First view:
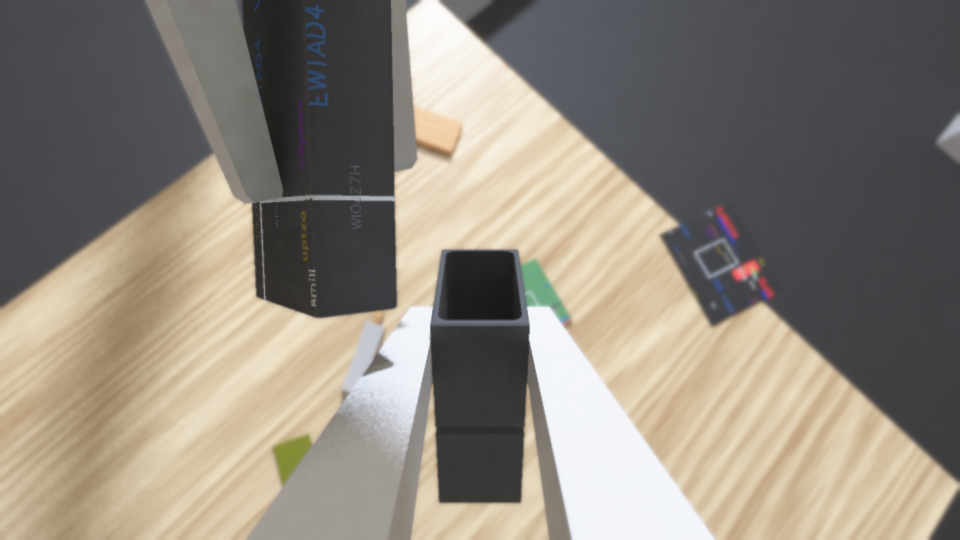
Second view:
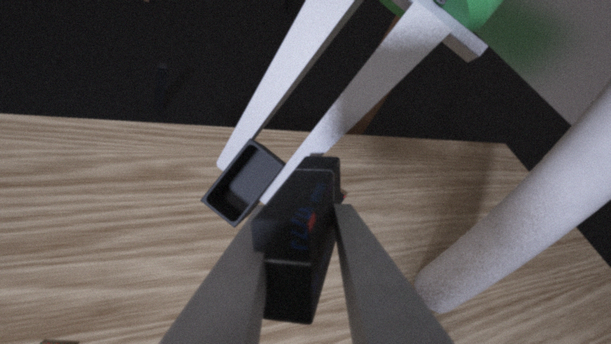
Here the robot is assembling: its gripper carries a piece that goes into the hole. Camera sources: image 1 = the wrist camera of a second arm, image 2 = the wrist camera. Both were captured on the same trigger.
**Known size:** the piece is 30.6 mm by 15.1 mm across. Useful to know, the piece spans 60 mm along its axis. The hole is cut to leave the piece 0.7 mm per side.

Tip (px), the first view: (322, 302)
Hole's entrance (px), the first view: (480, 281)
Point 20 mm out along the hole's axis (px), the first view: (480, 194)
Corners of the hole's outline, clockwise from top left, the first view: (446, 250), (513, 250), (522, 320), (437, 320)
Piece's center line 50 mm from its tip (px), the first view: (312, 19)
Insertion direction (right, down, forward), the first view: [0.00, 0.89, 0.45]
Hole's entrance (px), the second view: (242, 183)
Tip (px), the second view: (322, 191)
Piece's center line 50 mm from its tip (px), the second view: (292, 253)
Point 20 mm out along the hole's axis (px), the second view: (232, 185)
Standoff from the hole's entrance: 5.8 mm
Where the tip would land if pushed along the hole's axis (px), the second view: (321, 190)
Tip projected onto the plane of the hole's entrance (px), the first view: (326, 329)

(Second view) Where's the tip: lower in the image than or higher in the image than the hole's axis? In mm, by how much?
Lower, 3.2 mm

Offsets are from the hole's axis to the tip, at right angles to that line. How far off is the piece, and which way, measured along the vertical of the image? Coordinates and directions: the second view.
3.2 mm toward the bottom

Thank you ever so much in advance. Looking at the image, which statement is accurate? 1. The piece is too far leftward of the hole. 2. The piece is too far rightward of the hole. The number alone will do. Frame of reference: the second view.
2

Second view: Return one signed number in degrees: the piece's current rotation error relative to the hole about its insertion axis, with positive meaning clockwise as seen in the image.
-39

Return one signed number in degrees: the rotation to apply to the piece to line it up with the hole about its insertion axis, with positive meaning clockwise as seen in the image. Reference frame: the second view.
39

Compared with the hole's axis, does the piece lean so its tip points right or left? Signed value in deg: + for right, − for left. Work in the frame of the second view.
13

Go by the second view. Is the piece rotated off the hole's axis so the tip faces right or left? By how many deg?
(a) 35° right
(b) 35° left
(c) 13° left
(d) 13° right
d

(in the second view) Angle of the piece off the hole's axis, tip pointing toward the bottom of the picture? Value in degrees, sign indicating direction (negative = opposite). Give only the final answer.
-17

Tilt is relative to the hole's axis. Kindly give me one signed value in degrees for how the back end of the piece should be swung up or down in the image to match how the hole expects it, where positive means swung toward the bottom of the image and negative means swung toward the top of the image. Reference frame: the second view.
-17°
